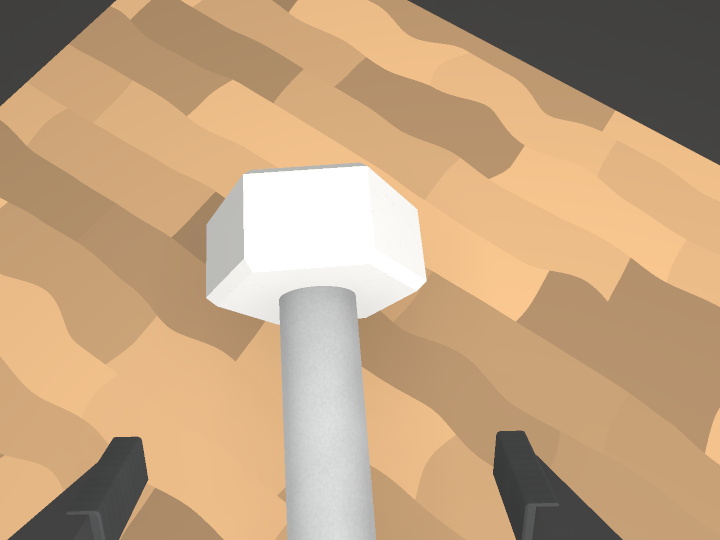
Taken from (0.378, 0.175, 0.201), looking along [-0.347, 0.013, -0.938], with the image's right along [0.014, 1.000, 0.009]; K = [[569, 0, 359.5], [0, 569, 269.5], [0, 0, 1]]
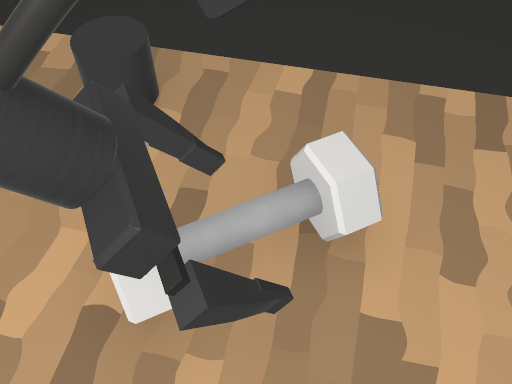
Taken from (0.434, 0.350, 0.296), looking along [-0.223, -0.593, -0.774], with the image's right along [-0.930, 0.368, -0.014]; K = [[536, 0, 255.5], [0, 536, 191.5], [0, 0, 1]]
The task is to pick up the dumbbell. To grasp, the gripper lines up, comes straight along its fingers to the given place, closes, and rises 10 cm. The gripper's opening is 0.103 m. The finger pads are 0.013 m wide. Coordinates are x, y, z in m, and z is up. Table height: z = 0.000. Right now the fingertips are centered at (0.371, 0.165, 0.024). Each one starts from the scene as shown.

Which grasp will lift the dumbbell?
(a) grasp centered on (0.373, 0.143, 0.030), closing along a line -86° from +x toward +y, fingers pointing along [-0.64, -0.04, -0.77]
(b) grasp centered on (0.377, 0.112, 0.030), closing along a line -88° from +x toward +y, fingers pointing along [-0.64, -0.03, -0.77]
(a)

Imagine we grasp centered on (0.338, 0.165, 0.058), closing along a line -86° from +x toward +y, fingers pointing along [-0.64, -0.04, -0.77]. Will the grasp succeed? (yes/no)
no

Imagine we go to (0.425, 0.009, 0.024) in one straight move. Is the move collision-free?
No.
